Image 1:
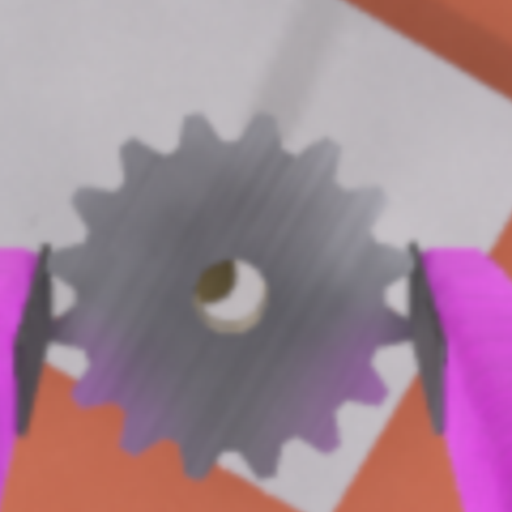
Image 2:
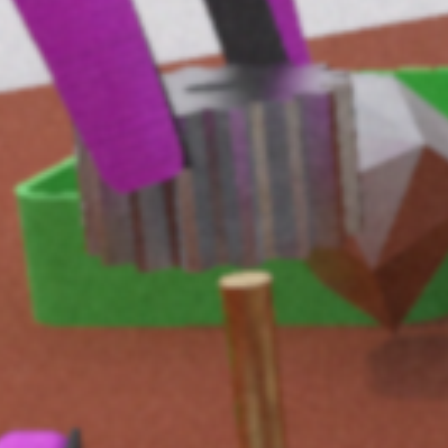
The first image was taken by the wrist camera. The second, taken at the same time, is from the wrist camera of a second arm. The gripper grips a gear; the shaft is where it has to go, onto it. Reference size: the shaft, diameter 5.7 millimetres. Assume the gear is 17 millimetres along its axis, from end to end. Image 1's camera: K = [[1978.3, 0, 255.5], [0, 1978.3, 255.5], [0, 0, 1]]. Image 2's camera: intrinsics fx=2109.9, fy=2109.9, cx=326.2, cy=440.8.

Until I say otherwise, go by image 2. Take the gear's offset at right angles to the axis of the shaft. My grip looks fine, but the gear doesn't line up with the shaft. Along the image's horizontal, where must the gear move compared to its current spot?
To the right of it.

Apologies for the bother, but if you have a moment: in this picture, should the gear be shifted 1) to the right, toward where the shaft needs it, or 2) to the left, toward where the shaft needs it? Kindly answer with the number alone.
1

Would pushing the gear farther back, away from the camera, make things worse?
No

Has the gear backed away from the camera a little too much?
No

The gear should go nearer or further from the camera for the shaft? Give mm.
Further, 1.6 mm.
